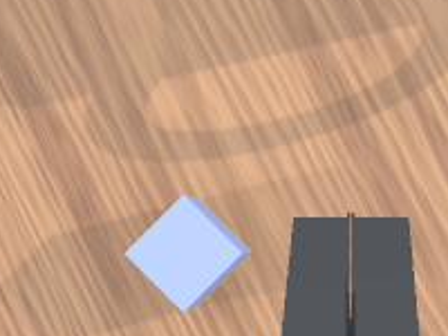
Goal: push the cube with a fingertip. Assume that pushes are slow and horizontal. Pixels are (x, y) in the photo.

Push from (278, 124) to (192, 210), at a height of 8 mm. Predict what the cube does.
It slides, and turns counterclockwise by about 10° (seen from above).
